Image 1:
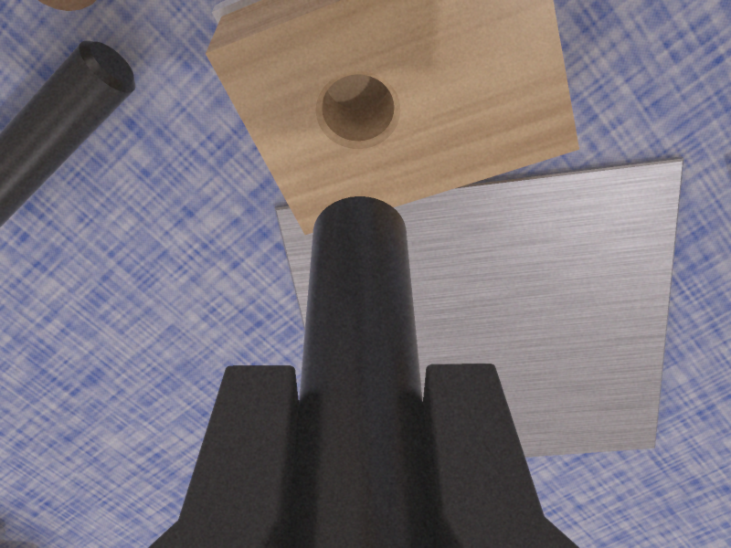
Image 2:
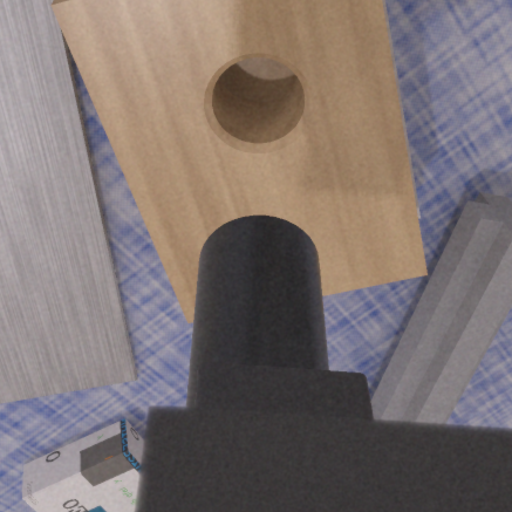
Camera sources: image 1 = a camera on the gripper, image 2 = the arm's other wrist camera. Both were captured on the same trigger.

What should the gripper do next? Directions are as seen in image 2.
It's lined up and straight, so slide it straight in.
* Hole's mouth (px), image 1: (358, 111)
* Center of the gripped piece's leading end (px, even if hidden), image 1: (359, 228)
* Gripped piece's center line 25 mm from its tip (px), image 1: (360, 319)
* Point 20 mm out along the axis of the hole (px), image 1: (358, 151)
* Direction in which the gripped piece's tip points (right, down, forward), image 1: [-0.01, -0.66, 0.75]
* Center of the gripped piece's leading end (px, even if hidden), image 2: (259, 257)
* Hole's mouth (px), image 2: (258, 105)
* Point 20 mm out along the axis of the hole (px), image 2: (258, 157)
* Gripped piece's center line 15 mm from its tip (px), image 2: (259, 322)
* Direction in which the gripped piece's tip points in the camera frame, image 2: [-0.01, -0.66, 0.75]
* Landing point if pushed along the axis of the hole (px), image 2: (258, 105)
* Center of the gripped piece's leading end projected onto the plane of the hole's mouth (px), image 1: (358, 111)
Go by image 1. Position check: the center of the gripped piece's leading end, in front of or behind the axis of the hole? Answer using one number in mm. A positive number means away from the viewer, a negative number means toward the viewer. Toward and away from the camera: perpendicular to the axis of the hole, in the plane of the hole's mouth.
0.0
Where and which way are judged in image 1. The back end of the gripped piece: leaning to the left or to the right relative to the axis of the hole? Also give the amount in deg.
0.3° left
